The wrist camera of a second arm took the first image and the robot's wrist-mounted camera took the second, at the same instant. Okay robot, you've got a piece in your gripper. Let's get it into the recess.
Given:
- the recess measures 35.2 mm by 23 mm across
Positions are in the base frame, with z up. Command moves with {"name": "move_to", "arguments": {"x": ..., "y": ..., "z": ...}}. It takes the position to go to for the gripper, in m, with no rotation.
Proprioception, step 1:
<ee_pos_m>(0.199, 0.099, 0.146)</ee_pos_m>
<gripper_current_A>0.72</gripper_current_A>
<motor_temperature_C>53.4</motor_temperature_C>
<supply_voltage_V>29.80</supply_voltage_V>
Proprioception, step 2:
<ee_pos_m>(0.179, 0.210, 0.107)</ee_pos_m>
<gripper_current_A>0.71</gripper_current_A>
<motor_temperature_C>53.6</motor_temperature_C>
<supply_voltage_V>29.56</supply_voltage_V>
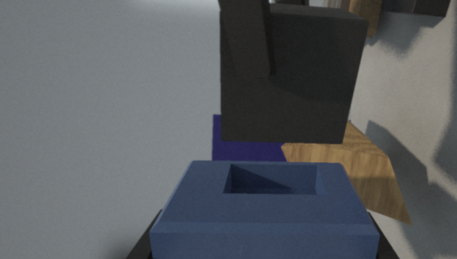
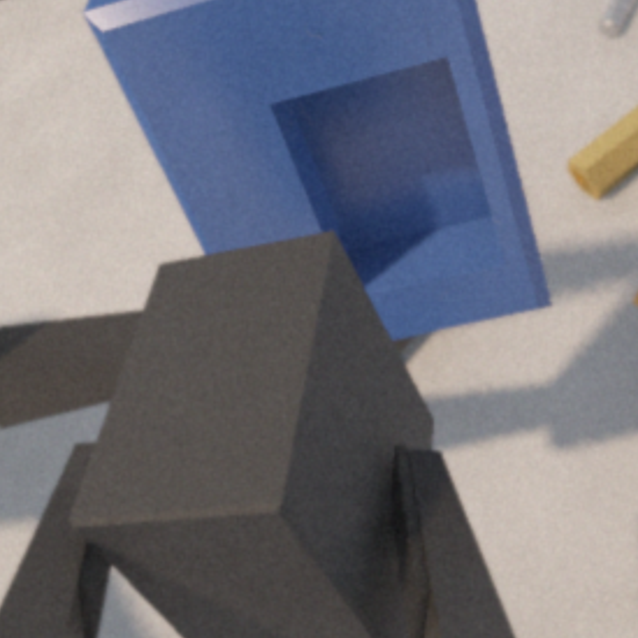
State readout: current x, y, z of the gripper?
(0.179, 0.210, 0.107)
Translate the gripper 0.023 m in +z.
{"name": "move_to", "arguments": {"x": 0.179, "y": 0.210, "z": 0.130}}
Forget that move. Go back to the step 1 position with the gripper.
{"name": "move_to", "arguments": {"x": 0.199, "y": 0.099, "z": 0.146}}
